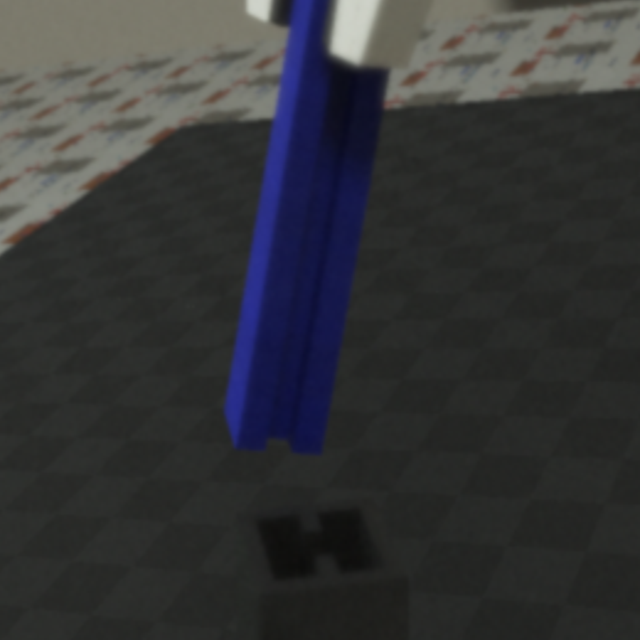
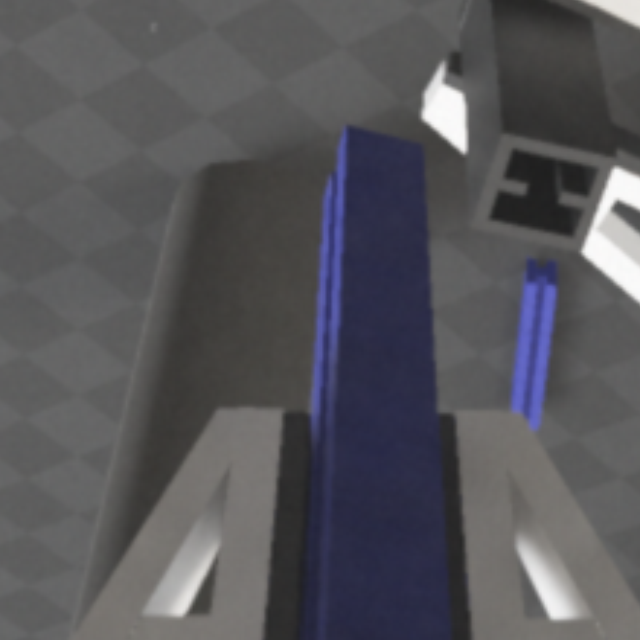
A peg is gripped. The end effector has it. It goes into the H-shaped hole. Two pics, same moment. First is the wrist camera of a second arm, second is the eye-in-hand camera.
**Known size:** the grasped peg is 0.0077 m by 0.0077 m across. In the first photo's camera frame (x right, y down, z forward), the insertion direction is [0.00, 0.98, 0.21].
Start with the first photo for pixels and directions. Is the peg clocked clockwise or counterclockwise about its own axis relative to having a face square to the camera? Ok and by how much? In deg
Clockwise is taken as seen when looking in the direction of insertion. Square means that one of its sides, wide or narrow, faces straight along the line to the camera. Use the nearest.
counterclockwise, 14°

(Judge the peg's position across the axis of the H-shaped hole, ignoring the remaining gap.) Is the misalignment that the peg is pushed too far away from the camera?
Yes

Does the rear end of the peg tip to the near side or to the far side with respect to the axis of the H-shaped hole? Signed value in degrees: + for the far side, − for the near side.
4

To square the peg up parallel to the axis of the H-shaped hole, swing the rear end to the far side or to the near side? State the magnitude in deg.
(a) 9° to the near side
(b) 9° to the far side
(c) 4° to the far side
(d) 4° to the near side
d

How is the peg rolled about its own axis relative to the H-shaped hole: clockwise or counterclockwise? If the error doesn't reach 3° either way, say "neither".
neither

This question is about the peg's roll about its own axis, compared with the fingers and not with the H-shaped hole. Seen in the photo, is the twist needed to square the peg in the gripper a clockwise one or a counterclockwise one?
It's a counterclockwise twist.

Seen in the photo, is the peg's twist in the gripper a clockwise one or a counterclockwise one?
It's a clockwise twist.

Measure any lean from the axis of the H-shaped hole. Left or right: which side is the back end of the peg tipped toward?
Right
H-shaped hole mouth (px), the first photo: [318, 543]
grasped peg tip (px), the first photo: [271, 432]
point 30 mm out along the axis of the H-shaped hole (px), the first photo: [318, 179]
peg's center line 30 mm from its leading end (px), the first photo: [328, 109]
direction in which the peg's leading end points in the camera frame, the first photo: [-0.17, 0.98, 0.14]
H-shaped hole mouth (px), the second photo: [543, 193]
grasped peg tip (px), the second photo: [374, 169]
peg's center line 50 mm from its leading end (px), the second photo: [372, 552]
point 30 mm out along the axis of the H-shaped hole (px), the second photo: [573, 448]
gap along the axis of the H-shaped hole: 1 mm
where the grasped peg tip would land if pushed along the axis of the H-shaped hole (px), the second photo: [374, 163]
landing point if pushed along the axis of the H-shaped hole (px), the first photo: [271, 442]
